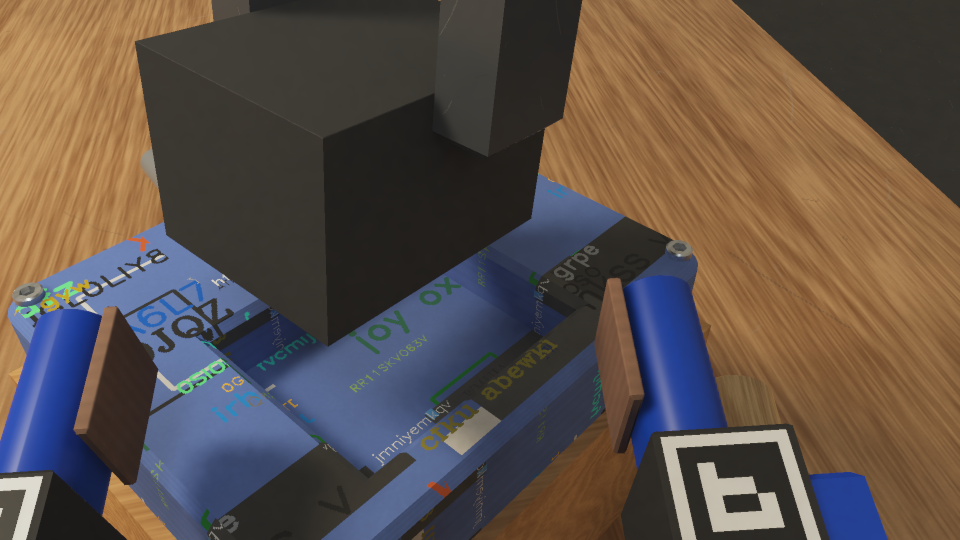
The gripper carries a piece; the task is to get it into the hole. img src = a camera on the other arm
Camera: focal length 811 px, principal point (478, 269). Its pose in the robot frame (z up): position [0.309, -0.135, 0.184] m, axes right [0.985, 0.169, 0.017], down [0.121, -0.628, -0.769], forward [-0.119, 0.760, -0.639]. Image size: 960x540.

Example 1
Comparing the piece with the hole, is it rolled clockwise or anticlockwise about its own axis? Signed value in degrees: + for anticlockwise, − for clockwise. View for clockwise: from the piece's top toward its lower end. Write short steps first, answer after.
Across its lower end, its midline runs from (241, 287) to (450, 179)
Matched to the hole, that would run from (235, 283) to (455, 181)
So it's rolled about 3° anticlockwise
Answer: 3
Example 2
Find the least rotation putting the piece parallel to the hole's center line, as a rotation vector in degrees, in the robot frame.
[4, -4, 0]
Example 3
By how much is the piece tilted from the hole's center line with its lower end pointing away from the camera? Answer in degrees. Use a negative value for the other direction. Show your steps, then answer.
Lower end at (358, 226)
30 mm back along its center line: (358, 65)
If it were straight, that would be at (342, 70)
The difference has a component of 4.5 px further from the camera
At about 2.89 px/mm, that's 4.5 / 2.89 = 1.6 mm
Its top leans asin(1.6 / 30) = 3° that way, so its lower end points nearer to the camera
Answer: -3
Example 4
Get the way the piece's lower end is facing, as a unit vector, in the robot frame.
[-0.06, -0.08, -1.00]
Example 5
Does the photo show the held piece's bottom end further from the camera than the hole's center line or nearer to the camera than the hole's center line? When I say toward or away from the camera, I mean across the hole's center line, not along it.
nearer
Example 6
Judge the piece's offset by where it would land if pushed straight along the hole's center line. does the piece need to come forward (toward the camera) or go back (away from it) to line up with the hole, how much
back, 2.7 mm
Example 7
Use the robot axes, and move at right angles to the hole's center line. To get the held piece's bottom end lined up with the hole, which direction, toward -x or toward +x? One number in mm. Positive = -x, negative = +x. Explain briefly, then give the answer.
Move to the right ≈ 6.0 mm, along [0.95, 0.31, 0.00]
Move further from the camera ≈ 2.7 mm, along [-0.31, 0.95, 0.00]
x: 6.0 × 0.95 + 2.7 × -0.31 = 4.9 mm
Answer: -4.9
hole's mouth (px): (397, 319)
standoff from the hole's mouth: 25.6 mm
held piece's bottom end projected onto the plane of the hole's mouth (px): (368, 331)
